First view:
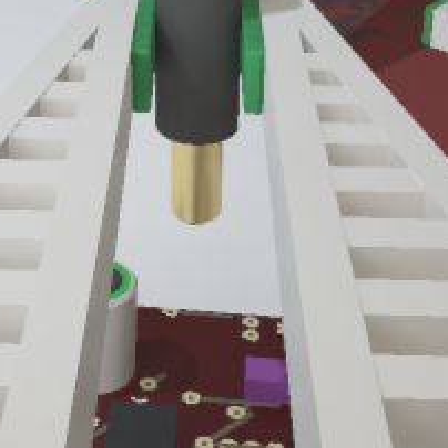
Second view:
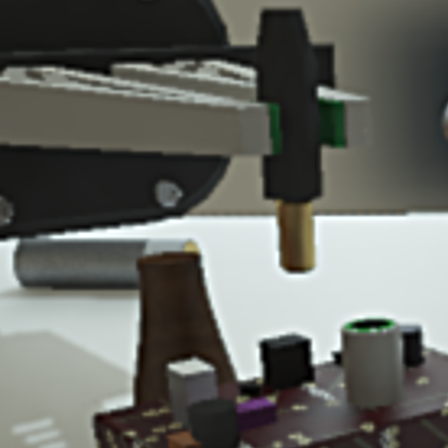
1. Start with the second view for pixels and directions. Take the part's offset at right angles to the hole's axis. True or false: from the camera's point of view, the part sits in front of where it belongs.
True
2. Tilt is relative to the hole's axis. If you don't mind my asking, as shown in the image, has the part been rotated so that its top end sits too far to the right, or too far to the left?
Its top end sits 1.8° too far to the right.
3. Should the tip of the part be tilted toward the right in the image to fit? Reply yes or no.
yes
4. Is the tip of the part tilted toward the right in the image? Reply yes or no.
no
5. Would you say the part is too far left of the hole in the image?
Yes
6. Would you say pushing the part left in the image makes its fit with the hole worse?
Yes
